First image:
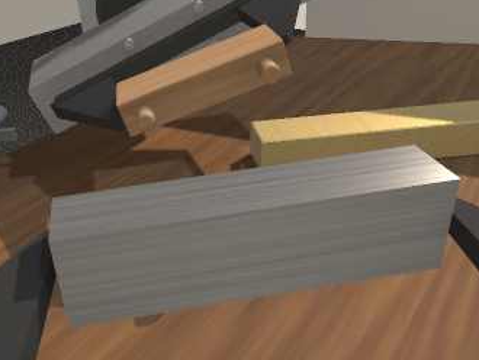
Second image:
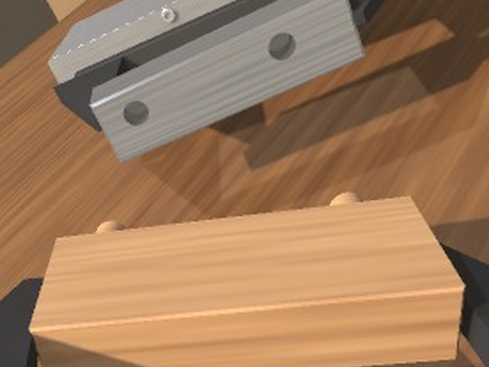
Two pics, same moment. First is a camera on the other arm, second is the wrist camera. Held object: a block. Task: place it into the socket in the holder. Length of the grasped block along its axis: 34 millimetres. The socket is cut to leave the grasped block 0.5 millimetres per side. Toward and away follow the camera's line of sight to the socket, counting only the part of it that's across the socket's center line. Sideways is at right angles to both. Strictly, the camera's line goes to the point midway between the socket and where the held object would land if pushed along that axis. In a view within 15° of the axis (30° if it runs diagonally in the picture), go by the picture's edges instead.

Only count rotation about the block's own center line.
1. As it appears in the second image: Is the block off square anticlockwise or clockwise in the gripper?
Anticlockwise
